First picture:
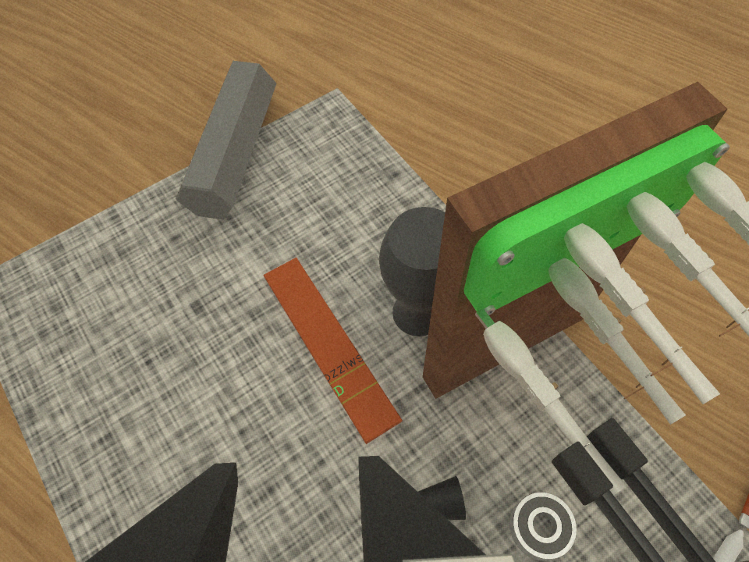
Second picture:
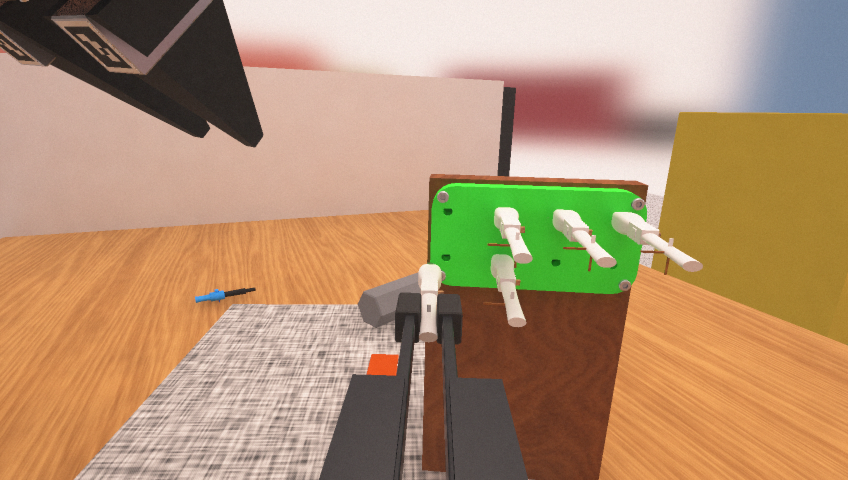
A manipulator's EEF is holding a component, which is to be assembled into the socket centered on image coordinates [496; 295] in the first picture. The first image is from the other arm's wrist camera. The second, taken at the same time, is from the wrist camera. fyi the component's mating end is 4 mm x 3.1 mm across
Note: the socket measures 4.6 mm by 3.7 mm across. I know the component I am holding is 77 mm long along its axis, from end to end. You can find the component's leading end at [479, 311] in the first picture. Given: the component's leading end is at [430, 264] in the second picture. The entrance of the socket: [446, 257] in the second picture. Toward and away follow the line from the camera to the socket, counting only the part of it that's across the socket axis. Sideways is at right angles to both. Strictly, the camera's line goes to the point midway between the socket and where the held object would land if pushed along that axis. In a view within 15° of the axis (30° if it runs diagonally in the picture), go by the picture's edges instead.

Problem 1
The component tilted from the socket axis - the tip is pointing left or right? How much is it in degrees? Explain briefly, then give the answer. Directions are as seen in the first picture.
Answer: Tip at [479, 311]
50 mm back along its center line: [565, 422]
If it were straight, that would be at [558, 427]
The difference has a component of 8.9 px right
At about 2.93 px/mm, that's 8.9 / 2.93 = 3.0 mm
Its tail end leans asin(3.0 / 50) = 3° that way, so its tip points left
Answer: Left, 3 deg

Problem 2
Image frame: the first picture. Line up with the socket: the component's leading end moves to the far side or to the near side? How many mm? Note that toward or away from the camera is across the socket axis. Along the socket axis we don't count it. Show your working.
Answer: The first picture: tip at [479, 311], socket at [496, 295]
The second picture: tip at [430, 264], socket at [446, 257]
Let g be the gap along the axis, d the offset away from the first picture's camera, and s the offset to the right in the first picture
s ≈ -8.8 mm
In the first picture it looks 1.5 mm out along the axis: 0.95 g + 0.3 d + 0.01 s = 1.5
In the second picture it looks 4.7 mm out along the axis: 0.32 g + 0.86 d - 0.4 s = 4.7
Solving: g = 1.4 mm, d = 0.8 mm
Answer: Near side, 0.8 mm
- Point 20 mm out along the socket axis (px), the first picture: [527, 338]
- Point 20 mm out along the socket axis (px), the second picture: [444, 270]
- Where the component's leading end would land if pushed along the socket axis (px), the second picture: [430, 263]
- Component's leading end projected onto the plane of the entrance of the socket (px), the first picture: [477, 308]

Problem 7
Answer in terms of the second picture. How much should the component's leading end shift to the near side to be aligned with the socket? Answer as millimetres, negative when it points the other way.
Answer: 4.9

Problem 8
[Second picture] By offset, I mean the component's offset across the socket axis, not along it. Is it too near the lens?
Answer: No

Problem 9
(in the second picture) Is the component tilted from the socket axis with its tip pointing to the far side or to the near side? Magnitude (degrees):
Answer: Far side, 1 deg

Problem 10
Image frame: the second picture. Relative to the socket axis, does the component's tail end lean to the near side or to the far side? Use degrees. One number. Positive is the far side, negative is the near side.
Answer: -1

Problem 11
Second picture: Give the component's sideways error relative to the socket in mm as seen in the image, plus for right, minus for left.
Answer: -7.4 mm

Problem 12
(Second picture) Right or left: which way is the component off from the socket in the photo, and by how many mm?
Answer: Left, 7.4 mm
